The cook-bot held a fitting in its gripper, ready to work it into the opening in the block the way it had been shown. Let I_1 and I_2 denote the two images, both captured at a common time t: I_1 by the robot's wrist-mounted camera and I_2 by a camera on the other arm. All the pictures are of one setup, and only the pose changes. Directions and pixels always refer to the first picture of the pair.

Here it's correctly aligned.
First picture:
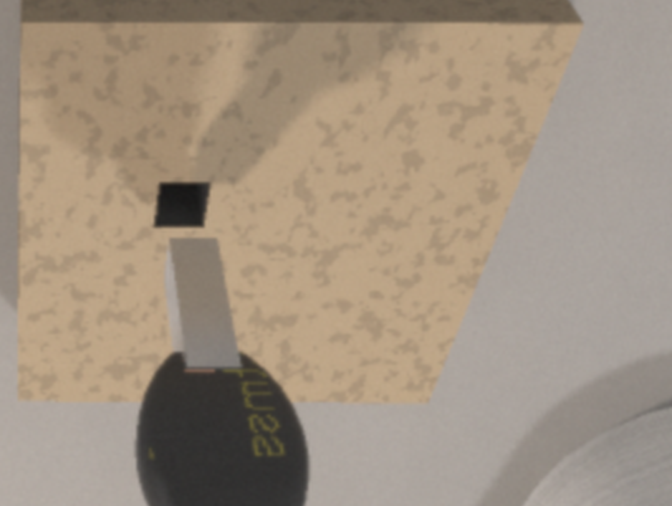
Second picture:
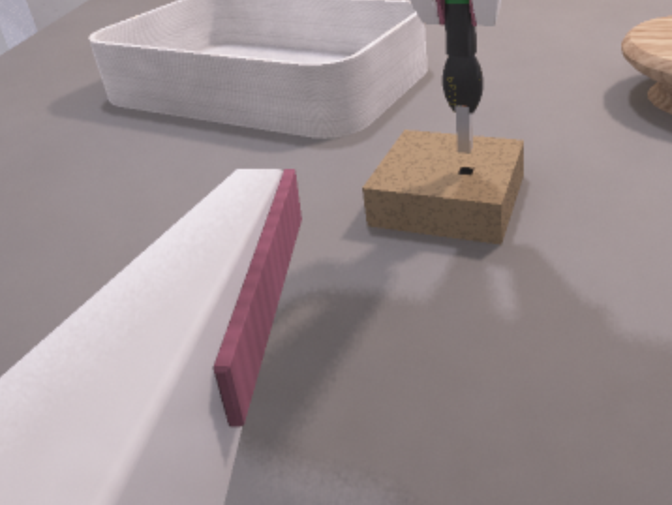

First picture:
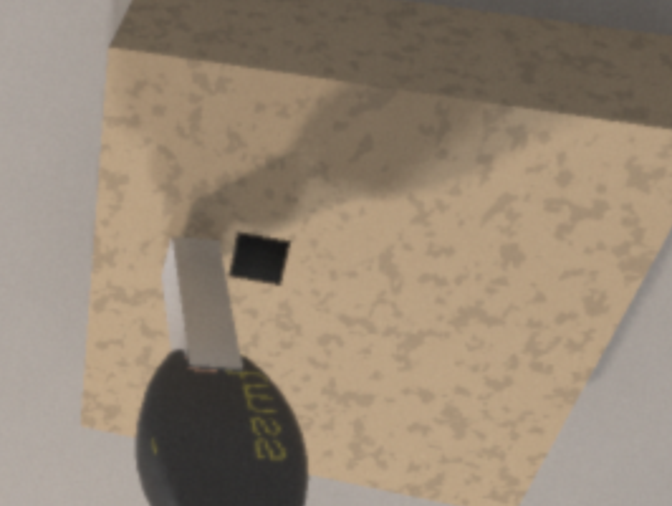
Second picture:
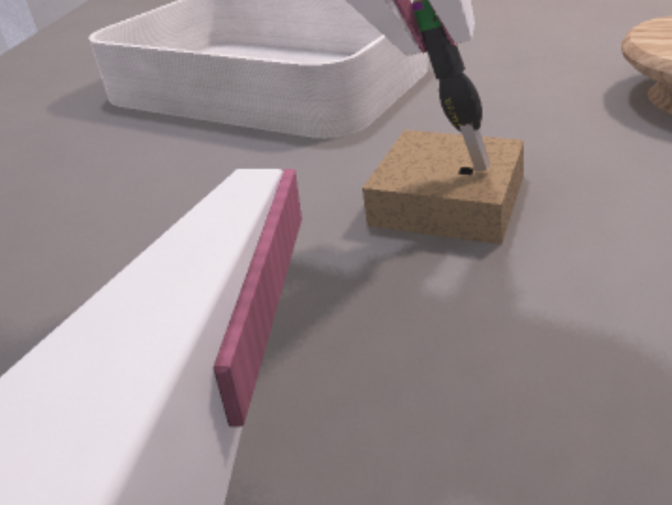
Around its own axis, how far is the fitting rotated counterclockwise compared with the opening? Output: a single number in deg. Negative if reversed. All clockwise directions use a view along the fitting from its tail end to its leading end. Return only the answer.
-6
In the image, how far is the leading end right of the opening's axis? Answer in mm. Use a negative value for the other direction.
-7
